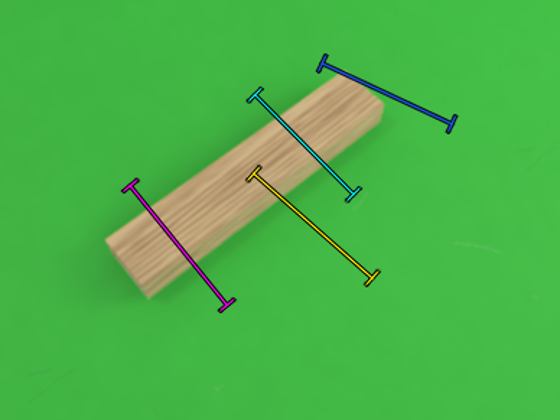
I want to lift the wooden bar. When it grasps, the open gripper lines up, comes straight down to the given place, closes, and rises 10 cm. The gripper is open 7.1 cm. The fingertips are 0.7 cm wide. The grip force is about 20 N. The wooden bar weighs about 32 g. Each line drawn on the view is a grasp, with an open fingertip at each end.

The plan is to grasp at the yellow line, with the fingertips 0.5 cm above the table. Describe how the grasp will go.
A finger hits the wooden bar on the way in.
